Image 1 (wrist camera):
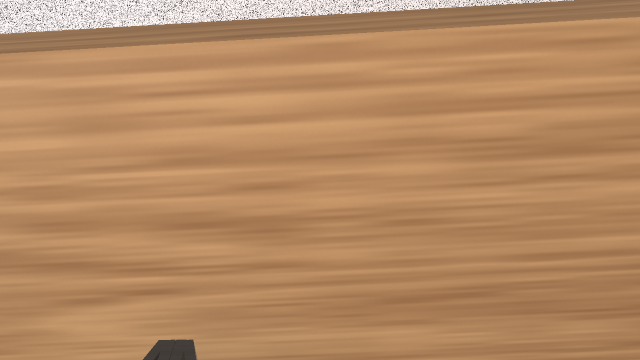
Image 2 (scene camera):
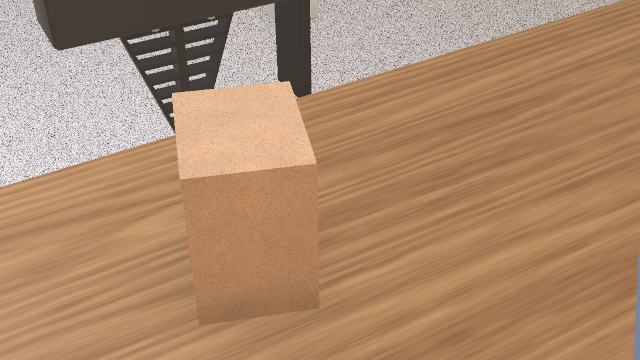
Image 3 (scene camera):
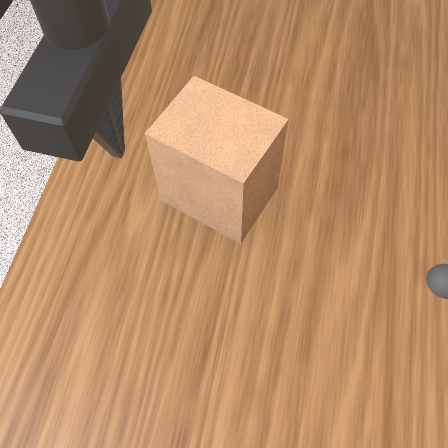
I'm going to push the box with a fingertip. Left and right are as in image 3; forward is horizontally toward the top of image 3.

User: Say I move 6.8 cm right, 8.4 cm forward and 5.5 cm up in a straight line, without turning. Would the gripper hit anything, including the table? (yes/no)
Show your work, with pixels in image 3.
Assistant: Path of the gripper's tip: [118, 153] to [193, 37]
Height above the table: 3.4 cm to 8.9 cm
Nothing is in the way.
Answer: no
